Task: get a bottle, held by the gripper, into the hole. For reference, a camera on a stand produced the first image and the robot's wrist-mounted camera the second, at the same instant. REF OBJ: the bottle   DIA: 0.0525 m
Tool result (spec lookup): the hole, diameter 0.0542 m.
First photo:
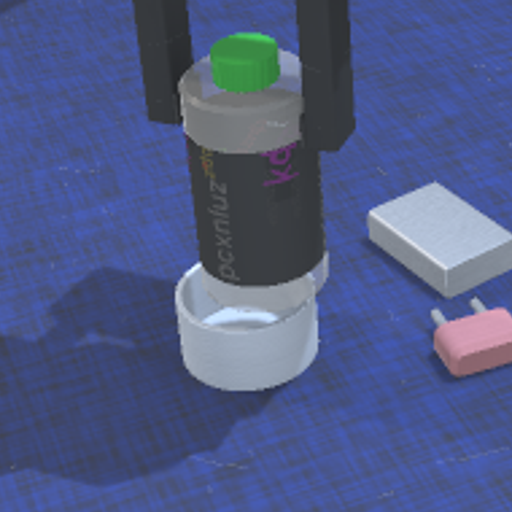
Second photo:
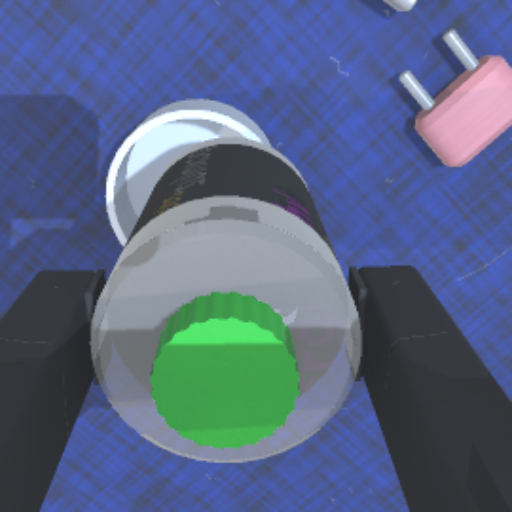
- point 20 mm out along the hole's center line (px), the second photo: (191, 217)
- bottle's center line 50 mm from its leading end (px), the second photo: (229, 272)
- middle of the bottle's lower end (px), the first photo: (265, 277)
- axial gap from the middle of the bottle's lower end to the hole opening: 10.7 mm

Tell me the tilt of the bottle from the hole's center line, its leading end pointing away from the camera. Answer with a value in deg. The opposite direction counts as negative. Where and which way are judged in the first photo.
0.0
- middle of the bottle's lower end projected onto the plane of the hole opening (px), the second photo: (231, 210)

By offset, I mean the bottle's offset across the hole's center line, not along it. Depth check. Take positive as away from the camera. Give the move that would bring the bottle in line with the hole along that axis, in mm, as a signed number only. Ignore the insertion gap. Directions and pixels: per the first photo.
+8.7

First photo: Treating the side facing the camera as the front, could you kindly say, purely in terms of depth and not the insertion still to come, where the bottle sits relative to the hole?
In front of it
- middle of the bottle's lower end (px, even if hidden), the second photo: (231, 218)
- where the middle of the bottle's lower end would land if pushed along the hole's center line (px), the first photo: (267, 298)
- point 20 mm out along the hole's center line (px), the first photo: (240, 250)
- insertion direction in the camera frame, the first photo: [0.04, 0.87, 0.50]
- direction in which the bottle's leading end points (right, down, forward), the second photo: [-0.01, -0.38, 0.92]

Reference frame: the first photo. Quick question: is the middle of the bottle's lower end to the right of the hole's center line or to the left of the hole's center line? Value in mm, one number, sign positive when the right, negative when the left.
9.1

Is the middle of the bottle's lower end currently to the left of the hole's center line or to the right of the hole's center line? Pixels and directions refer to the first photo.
right
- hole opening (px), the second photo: (194, 201)
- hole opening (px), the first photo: (244, 288)
